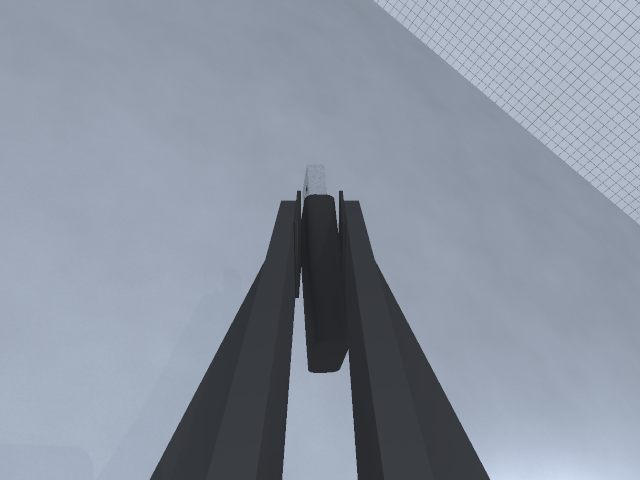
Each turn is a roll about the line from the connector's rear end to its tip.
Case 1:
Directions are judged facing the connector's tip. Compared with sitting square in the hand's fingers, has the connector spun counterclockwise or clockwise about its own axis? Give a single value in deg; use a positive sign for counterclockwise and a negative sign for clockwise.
7
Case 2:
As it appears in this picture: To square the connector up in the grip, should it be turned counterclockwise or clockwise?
Counterclockwise
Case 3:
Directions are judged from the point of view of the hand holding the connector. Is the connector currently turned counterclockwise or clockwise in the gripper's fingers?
Clockwise
